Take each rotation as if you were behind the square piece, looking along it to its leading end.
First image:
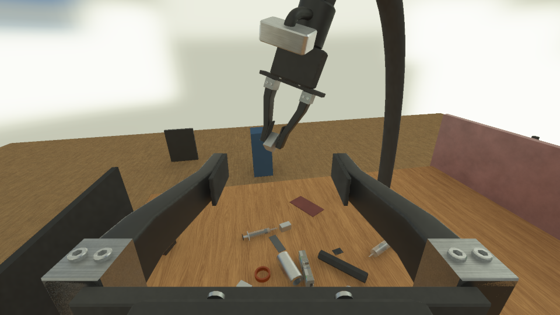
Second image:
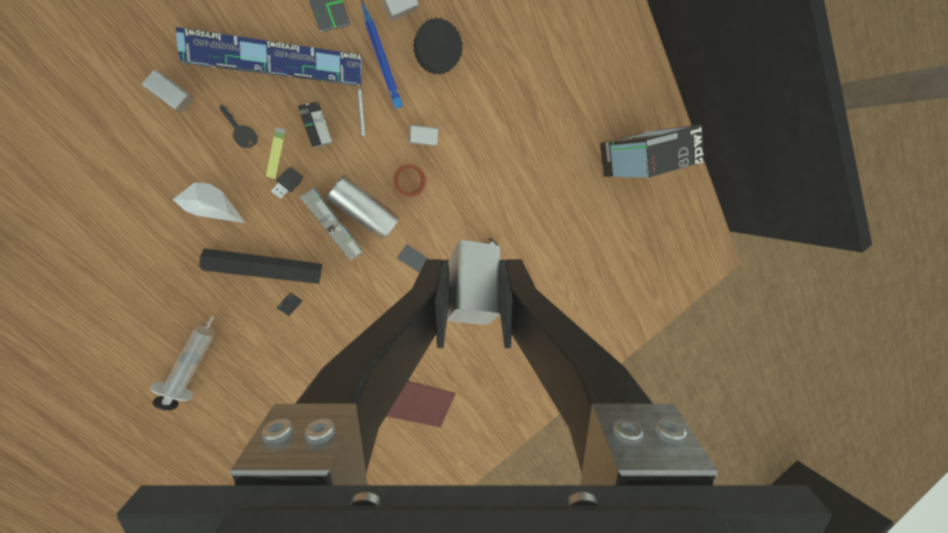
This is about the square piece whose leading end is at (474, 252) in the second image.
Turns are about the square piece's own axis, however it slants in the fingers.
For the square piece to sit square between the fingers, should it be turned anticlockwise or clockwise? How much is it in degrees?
16° anticlockwise
